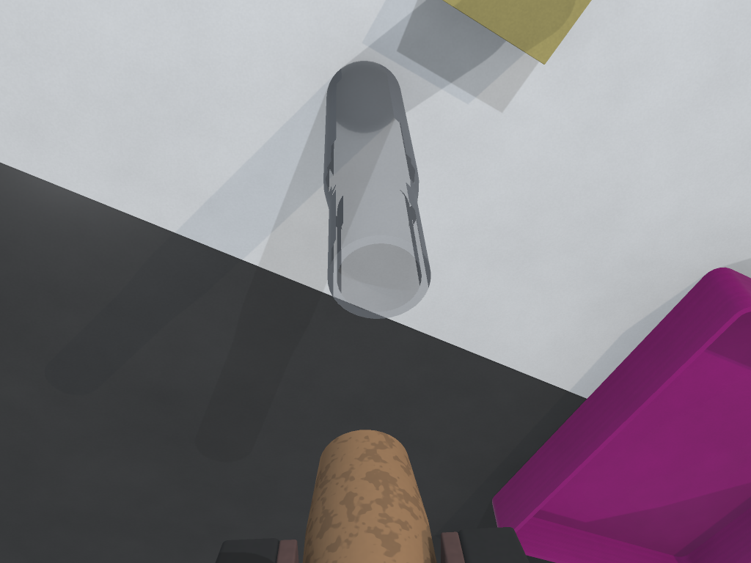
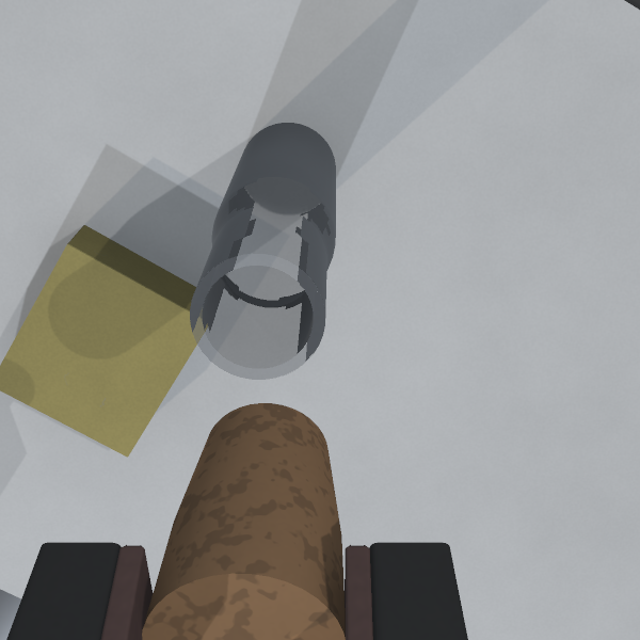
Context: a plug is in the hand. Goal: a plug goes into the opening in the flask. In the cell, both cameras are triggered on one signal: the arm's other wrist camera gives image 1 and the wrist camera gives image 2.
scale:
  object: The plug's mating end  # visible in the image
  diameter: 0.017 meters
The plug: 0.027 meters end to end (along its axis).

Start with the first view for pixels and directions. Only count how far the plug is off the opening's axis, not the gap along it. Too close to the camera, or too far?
Too far.
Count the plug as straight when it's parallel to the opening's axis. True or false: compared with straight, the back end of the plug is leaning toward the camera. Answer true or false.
true
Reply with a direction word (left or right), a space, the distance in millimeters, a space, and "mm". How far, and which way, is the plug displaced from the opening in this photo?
left 4.7 mm
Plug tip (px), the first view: (364, 464)
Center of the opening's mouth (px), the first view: (379, 278)
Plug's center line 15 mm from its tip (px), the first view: (368, 544)
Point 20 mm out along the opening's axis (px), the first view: (384, 343)
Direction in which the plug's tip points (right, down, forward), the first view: [-0.05, -0.47, 0.88]
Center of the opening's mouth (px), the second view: (257, 317)
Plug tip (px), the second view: (267, 453)
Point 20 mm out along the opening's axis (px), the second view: (246, 372)
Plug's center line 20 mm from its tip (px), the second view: (251, 590)
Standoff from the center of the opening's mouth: 45.3 mm
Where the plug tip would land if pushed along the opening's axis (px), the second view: (286, 305)
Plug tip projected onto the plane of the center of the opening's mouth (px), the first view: (357, 287)
